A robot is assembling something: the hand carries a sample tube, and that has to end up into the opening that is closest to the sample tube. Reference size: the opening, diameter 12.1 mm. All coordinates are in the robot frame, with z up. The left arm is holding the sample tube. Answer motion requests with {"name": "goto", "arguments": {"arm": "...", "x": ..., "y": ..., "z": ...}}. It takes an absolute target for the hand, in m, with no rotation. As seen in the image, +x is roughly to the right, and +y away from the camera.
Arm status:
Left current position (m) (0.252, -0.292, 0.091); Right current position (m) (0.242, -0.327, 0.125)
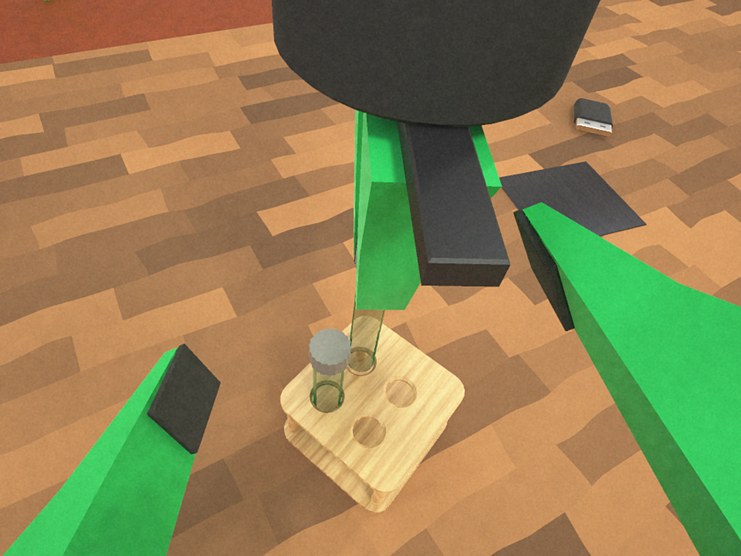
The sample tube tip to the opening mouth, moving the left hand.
{"name": "goto", "arguments": {"arm": "left", "x": 0.252, "y": -0.292, "z": 0.091}}

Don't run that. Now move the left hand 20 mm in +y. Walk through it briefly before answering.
Now at (0.252, -0.292, 0.091)
Move by (0.000, 0.020, 0.000)
x: 0.252 + 0.000 = 0.252
y: -0.292 + 0.020 = -0.272
z: 0.091 + 0.000 = 0.091
So: {"name": "goto", "arguments": {"arm": "left", "x": 0.252, "y": -0.272, "z": 0.091}}
